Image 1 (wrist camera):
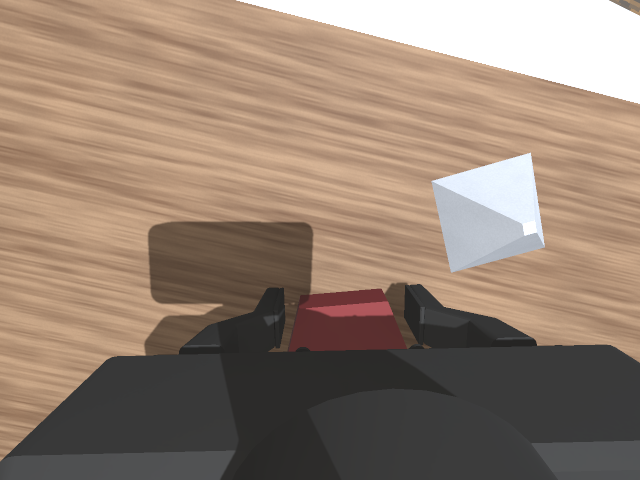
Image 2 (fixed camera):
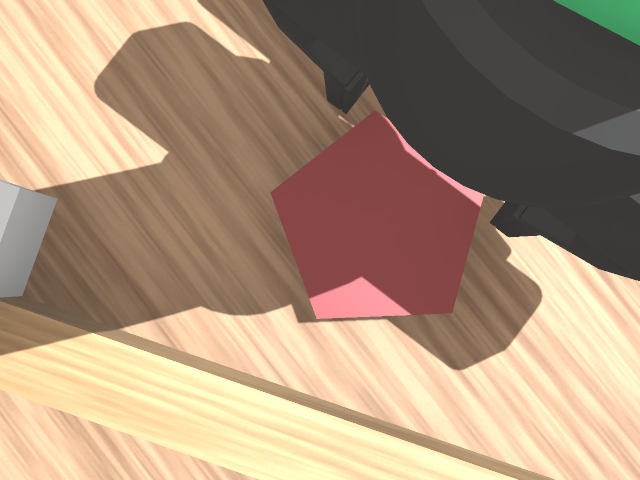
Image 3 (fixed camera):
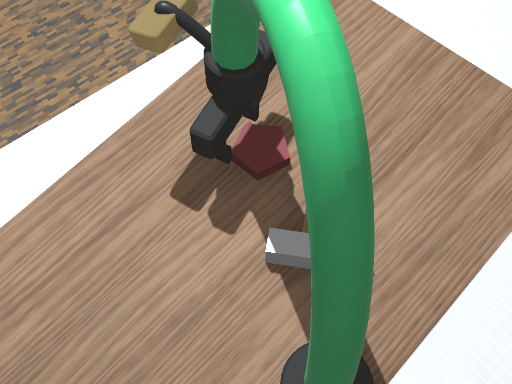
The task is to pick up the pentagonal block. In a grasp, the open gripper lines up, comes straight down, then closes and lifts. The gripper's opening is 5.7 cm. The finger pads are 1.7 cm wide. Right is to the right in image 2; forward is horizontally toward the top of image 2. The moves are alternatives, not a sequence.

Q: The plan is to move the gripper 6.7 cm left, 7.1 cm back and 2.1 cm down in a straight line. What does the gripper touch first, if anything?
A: The pentagonal block

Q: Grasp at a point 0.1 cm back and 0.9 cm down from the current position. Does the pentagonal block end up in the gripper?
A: Yes.
